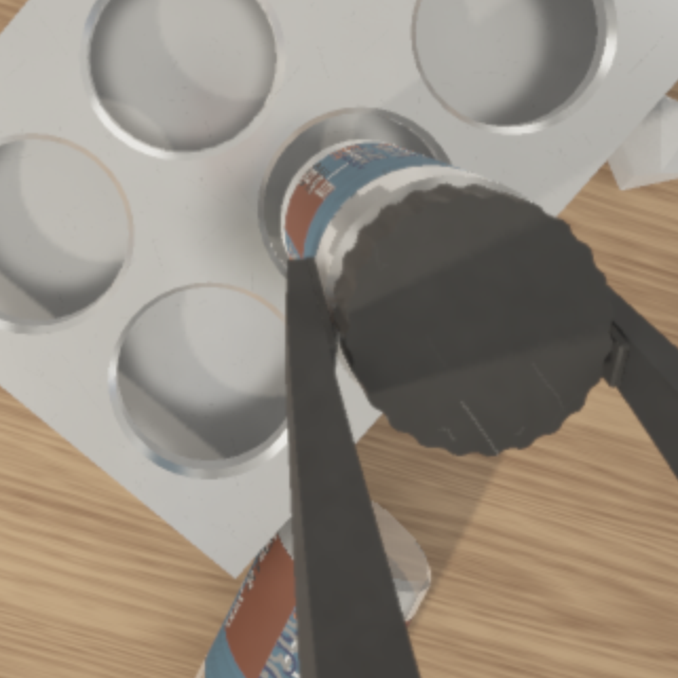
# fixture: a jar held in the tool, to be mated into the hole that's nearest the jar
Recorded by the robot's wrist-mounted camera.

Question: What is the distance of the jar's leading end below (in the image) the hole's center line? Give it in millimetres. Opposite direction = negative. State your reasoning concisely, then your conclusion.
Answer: Leading end at (361, 220), hole at (359, 208)
Gap along the axis ≈ 1.6 mm
Pushed straight in, it lands at (360, 219)
Its miss has a component of 10.2 px down in the image
Scale that way ≈ 3.29 px/mm
Offset = 10.2 / 3.29 = 3.1 mm
Answer: 3.1
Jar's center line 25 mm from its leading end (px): (381, 238)
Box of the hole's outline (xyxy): [264, 113, 454, 302]
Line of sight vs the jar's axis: 16°
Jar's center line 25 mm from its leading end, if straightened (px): (381, 238)
